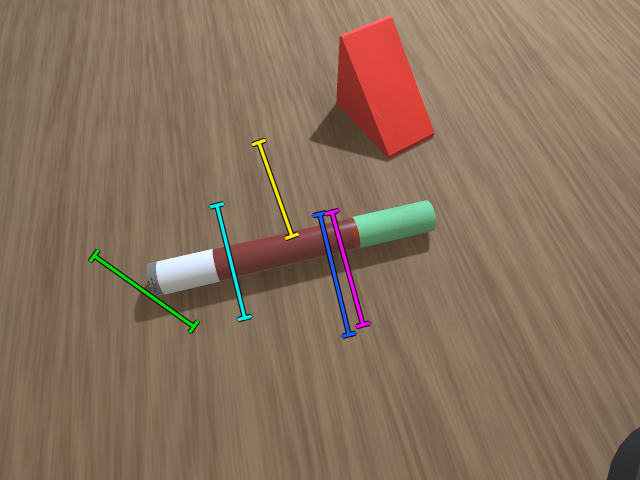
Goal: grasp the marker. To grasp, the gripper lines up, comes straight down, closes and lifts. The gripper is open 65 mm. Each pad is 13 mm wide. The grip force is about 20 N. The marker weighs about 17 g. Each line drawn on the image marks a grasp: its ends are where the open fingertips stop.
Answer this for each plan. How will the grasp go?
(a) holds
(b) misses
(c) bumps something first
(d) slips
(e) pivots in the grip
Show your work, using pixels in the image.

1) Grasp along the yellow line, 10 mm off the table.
Open fingertips: (258, 142) and (291, 236)
Way in: a finger hits the marker at (282, 238).
Answer: c
